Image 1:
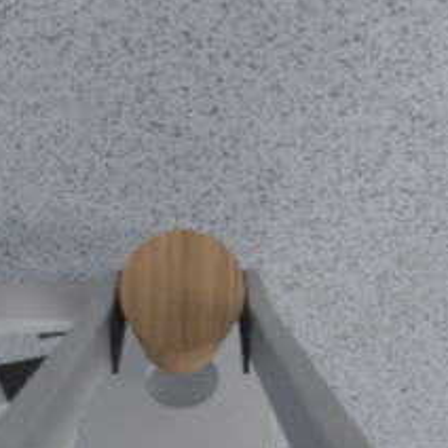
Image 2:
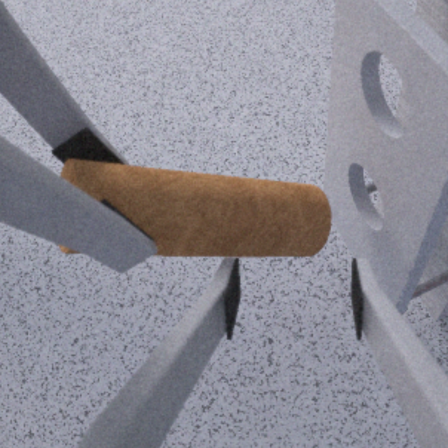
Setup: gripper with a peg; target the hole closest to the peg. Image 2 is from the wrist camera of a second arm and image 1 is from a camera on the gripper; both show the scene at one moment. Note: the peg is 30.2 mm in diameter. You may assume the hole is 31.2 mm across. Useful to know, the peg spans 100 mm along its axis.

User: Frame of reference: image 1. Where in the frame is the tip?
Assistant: (179, 336)
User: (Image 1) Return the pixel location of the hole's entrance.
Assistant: (181, 377)
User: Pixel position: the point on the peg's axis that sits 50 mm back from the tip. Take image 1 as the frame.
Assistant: (180, 318)
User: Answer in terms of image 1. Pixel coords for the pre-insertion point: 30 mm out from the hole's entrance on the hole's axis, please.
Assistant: (180, 332)
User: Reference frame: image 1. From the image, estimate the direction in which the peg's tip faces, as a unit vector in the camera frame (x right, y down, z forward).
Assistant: [-0.02, 0.39, 0.92]
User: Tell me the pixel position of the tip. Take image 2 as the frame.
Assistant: (307, 220)
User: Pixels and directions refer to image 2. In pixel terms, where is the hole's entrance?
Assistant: (365, 197)
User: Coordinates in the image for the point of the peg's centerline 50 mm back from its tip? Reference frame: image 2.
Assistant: (200, 214)
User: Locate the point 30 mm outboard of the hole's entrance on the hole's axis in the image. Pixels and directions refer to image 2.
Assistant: (302, 222)
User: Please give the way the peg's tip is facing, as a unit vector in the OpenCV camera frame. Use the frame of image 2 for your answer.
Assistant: [0.78, 0.10, 0.62]
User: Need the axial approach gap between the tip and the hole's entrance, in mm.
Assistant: 28 mm
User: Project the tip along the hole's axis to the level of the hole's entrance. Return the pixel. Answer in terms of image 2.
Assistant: (365, 196)
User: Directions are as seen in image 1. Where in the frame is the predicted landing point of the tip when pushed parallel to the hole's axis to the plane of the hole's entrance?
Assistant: (181, 378)
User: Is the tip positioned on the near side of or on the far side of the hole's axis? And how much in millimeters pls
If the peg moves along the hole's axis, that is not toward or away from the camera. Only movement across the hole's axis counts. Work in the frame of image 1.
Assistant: 0 mm
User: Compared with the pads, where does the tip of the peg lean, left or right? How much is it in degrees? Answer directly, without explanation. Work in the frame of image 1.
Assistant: left, 1.8 degrees
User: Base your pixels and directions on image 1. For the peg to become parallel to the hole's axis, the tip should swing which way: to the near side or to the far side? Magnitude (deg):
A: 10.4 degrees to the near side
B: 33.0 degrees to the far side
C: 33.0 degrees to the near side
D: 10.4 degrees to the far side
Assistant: C
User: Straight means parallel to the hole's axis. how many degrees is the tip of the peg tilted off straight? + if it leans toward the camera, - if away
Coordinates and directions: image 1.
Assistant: -33.0°
